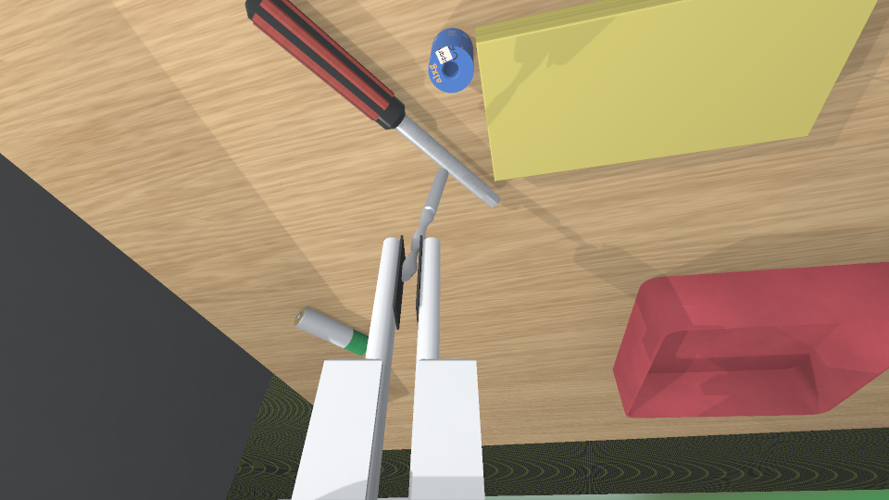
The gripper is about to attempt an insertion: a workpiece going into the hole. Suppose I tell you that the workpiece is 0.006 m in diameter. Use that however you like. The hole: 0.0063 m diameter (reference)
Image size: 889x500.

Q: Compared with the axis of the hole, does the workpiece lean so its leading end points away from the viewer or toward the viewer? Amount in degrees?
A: Toward, 1°
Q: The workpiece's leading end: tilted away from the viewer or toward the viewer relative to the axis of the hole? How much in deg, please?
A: Toward, 1°
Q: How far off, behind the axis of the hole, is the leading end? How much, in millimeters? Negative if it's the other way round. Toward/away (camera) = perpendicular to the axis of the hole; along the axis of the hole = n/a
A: +49.6
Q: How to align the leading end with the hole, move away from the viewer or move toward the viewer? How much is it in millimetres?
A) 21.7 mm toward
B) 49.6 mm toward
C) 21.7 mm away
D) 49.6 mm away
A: B
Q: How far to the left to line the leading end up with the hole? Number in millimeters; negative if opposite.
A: -0.4
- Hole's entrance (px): (451, 70)
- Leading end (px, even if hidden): (443, 172)
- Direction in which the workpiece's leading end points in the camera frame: [0.20, -0.71, 0.67]
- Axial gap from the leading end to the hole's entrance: 0.5 mm
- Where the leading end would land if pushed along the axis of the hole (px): (443, 171)
